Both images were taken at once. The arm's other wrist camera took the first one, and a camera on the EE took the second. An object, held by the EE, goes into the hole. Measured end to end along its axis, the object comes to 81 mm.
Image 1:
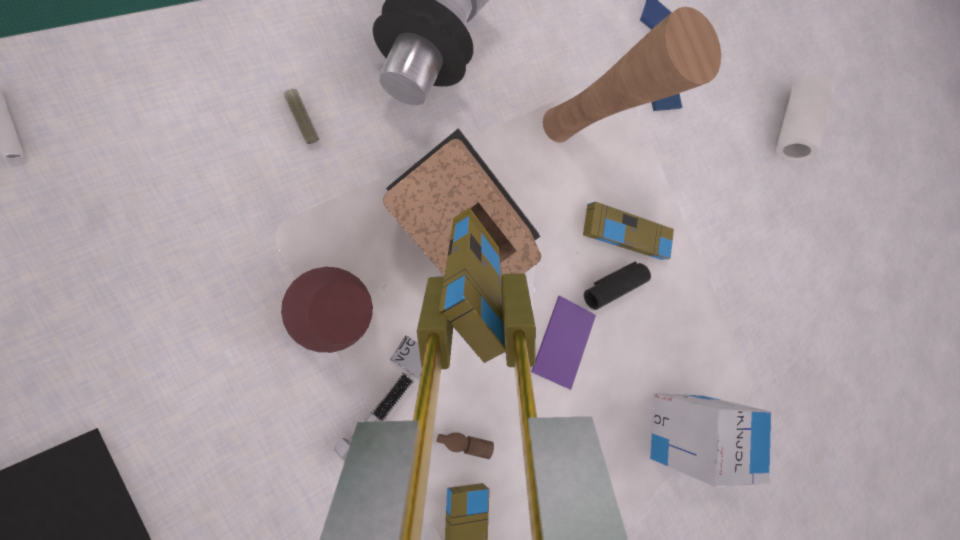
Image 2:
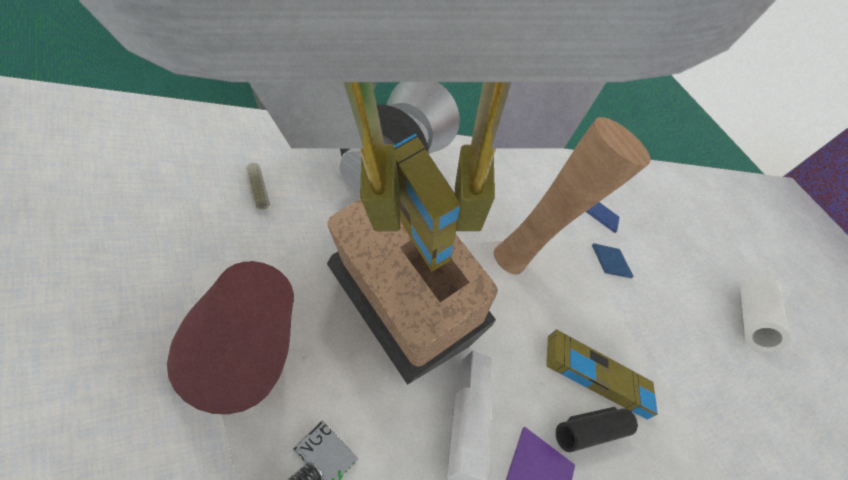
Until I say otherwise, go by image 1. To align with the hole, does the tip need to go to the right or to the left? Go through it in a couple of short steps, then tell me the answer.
Tip at [476, 232], hole at [485, 236]
Gap along the axis ≈ 13.1 mm
Pushed straight in, it lands at [476, 226]
Its miss has a component of 8.6 px to the left
Scale that way ≈ 1.98 px/mm
Offset = 8.6 / 1.98 = 4.3 mm
Answer: Right
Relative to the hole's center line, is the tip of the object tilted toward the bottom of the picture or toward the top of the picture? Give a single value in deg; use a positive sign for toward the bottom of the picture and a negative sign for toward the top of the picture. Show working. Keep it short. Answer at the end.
Tip at [476, 232]
50 mm back along its center line: [475, 284]
If it were straight, that would be at [476, 264]
The difference has a component of 20.0 px toward the bottom of the picture
At about 2.53 px/mm, that's 20.0 / 2.53 = 7.9 mm
Its tail end leans asin(7.9 / 50) = 9° that way, so its tip points toward the top of the picture
Answer: -9
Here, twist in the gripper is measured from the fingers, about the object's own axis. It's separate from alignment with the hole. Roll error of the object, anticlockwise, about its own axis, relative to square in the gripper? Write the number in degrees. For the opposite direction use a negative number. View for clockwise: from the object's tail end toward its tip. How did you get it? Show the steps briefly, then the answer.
Across its tip, its midline runs from [468, 237] to [484, 227]
Square in the fingers, that would run from [466, 233] to [486, 232]
So it's rolled about 32° anticlockwise
Answer: 32
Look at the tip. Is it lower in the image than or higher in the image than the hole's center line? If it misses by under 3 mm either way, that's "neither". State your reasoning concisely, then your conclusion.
Tip at [476, 232], hole at [485, 236]
Gap along the axis ≈ 13.1 mm
Pushed straight in, it lands at [476, 226]
Its miss has a component of 10.1 px toward the top of the picture
Scale that way ≈ 1.92 px/mm
Offset = 10.1 / 1.92 = 5.3 mm
Answer: Higher
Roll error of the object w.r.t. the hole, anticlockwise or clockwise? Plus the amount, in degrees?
4° clockwise
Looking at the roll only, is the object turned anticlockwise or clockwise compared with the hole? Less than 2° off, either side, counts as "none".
Clockwise
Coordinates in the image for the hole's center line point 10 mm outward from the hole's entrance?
[485, 241]
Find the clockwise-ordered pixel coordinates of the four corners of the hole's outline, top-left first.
[452, 222], [478, 202], [517, 251], [491, 269]
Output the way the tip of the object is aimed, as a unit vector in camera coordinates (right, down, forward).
[0.03, -0.44, 0.90]
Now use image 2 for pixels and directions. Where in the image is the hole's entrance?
[434, 264]
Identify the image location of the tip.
[425, 242]
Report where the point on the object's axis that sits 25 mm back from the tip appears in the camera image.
[425, 227]
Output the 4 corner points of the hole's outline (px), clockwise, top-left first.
[399, 247], [428, 228], [469, 282], [440, 302]
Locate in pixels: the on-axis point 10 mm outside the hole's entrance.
[434, 256]
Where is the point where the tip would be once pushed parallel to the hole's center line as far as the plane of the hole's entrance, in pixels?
[425, 253]
